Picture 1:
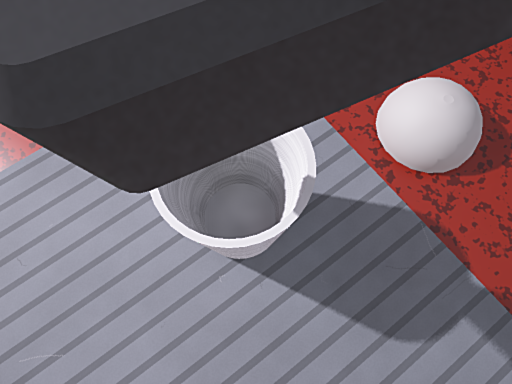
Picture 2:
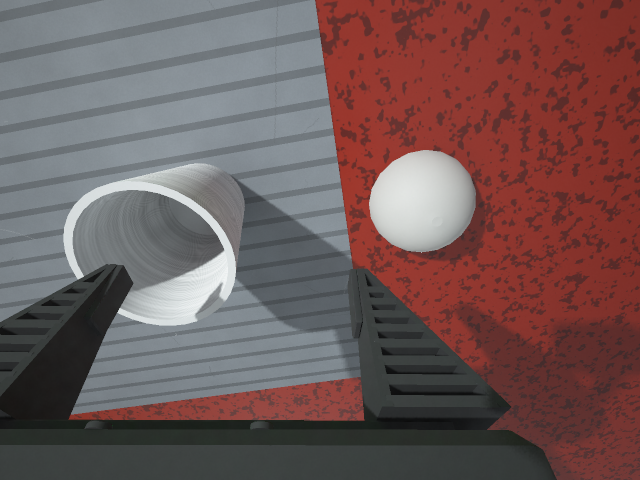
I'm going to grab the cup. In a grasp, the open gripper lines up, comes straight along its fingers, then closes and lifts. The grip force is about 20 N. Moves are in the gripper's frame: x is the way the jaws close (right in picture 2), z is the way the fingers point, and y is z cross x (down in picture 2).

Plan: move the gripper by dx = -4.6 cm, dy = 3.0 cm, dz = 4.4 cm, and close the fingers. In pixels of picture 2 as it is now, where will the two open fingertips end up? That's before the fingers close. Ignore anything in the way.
[98, 248] and [252, 251]

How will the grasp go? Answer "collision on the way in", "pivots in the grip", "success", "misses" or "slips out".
success

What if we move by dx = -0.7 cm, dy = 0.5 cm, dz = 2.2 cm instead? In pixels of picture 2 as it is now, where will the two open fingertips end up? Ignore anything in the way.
[140, 243] and [329, 247]

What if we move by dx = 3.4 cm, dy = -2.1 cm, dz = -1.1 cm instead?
[199, 256] and [463, 261]

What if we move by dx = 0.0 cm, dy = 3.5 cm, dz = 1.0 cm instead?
[166, 307] and [340, 310]
